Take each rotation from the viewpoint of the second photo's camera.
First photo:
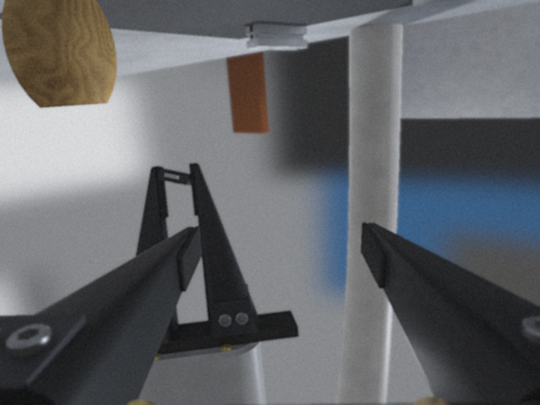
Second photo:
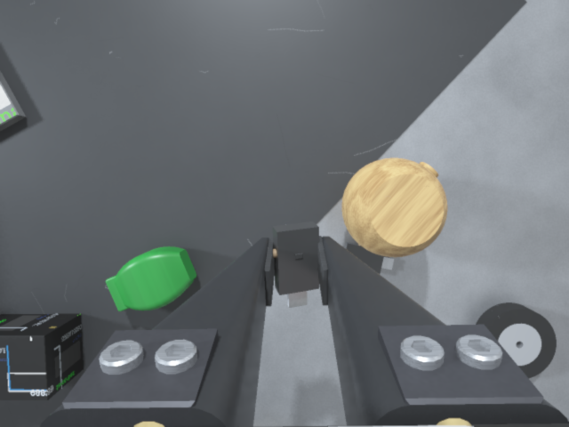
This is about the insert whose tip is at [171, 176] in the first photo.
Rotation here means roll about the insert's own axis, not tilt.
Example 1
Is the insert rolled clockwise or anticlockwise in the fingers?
Anticlockwise

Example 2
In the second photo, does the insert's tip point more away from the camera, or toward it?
Away
